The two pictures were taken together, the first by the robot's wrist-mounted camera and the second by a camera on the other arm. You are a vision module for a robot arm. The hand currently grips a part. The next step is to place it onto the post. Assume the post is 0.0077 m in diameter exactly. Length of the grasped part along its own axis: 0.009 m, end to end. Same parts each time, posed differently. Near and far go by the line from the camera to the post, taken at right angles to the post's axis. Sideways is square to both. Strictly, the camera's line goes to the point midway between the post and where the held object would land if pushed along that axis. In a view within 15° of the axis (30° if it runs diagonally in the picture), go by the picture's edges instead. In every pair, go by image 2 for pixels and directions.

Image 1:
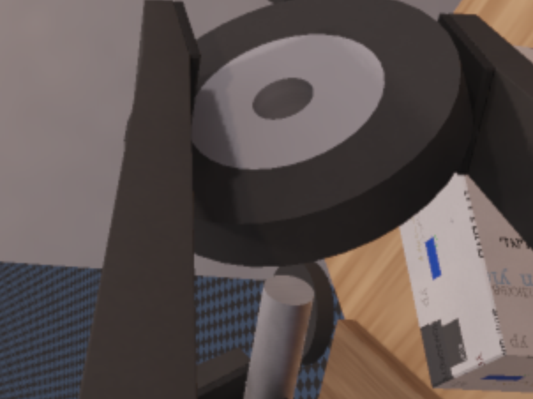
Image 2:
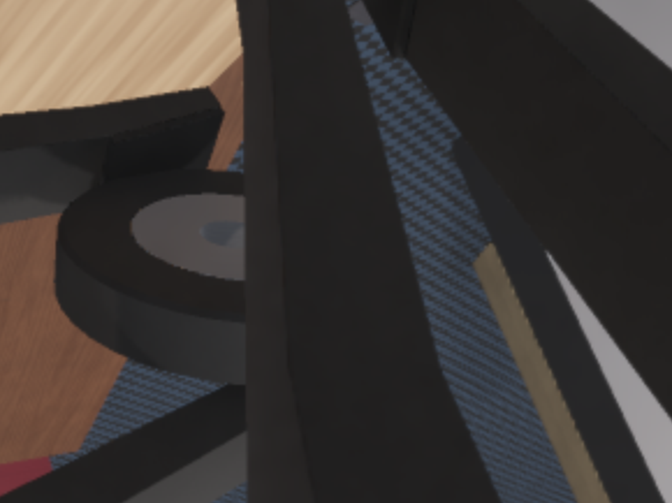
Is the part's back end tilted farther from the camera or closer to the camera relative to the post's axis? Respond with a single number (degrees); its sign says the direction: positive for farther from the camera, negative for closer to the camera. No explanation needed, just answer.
-25

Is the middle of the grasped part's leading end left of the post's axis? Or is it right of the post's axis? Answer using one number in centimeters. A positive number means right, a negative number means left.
0.13

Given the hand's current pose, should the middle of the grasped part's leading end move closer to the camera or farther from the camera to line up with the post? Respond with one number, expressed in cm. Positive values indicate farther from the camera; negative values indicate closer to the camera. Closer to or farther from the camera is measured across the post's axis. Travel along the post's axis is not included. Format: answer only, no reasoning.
0.24

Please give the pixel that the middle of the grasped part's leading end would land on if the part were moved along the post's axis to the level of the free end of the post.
(278, 104)

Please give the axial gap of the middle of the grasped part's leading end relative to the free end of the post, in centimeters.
2.62 cm

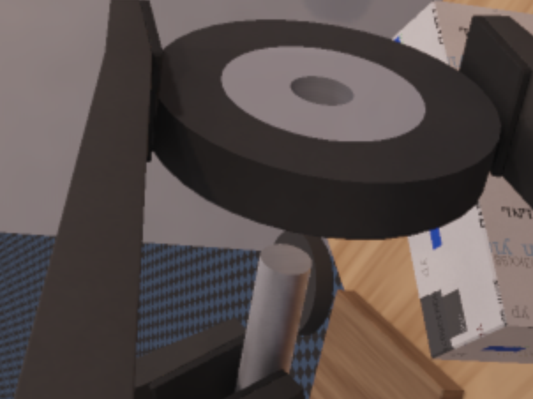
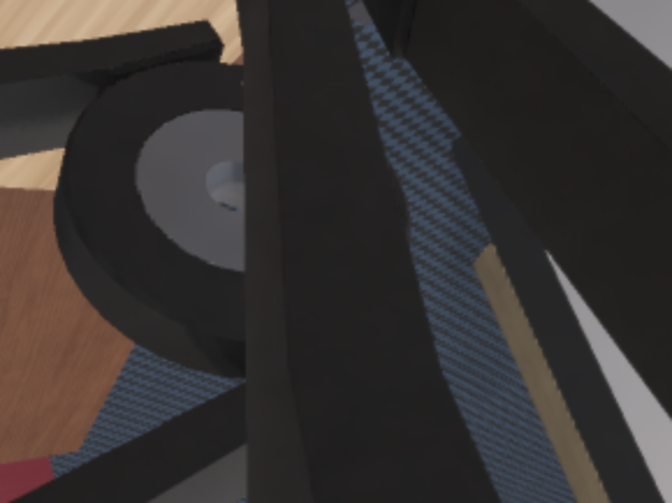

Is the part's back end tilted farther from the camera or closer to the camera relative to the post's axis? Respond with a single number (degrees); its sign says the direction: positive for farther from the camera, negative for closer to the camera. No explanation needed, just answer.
0

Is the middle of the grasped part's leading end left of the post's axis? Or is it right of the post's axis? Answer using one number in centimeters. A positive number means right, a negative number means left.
-0.02

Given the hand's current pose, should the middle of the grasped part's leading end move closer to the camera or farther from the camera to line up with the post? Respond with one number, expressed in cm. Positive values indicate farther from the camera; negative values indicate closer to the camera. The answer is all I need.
-0.04

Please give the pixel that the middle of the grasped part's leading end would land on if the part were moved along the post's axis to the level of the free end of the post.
(272, 86)

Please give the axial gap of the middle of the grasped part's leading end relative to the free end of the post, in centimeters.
1.98 cm

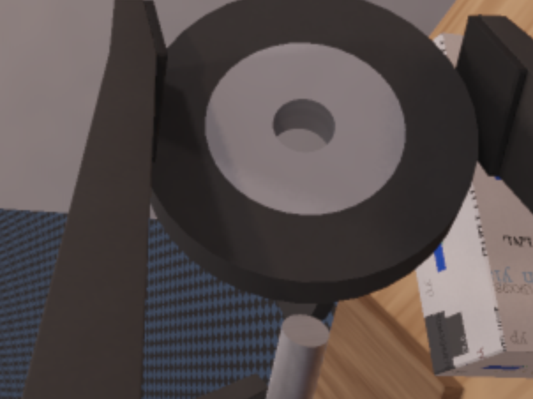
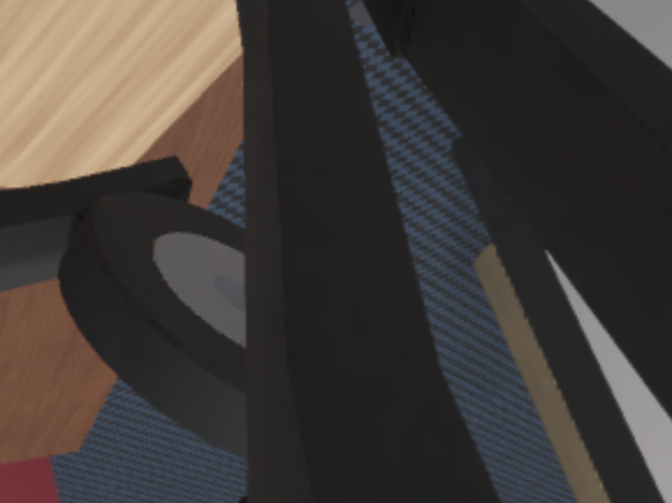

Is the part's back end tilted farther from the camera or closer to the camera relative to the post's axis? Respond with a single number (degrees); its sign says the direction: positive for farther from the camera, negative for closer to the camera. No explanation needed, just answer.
-28

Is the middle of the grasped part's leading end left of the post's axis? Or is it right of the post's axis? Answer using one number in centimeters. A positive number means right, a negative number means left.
0.52

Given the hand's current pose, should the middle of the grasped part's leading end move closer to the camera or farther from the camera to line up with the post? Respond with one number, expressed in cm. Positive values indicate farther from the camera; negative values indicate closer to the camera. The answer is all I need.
0.48

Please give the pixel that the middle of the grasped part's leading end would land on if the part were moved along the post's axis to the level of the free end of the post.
(304, 129)

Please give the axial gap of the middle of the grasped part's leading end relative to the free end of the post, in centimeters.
3.47 cm
